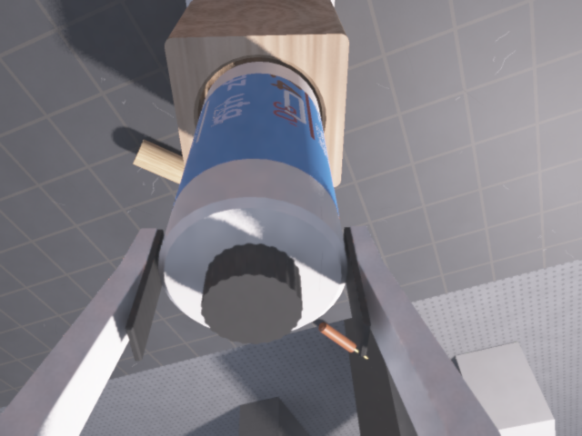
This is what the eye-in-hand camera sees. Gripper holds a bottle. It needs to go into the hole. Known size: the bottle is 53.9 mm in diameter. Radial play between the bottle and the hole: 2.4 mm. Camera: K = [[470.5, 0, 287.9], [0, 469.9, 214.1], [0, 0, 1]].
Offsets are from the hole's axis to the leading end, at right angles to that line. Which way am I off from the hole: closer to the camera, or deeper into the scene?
Closer to the camera.

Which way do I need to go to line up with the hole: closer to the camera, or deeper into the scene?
Deeper into the scene.

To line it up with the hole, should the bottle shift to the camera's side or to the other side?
the other side
